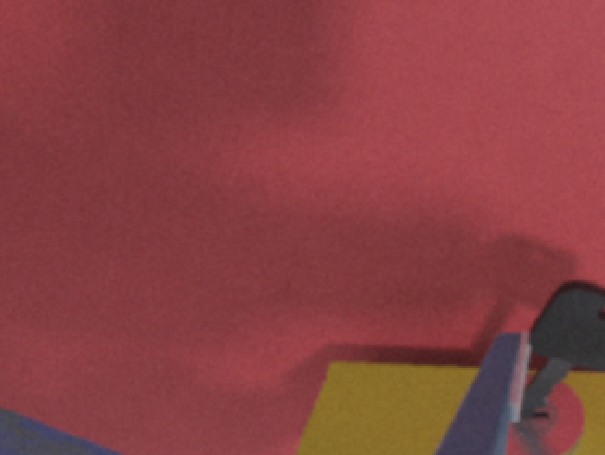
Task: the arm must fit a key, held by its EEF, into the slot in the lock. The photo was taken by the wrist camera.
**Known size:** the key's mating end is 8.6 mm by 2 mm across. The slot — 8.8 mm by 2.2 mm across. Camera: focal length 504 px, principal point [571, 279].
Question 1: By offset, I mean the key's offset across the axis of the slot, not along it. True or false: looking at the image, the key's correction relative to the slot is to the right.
True

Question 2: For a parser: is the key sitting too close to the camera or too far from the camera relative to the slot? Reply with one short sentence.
It is too close to the camera.

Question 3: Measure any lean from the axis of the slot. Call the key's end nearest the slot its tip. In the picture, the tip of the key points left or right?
left

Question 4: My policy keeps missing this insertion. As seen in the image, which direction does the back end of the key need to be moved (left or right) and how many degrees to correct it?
Left, 21 degrees

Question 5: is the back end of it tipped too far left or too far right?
right
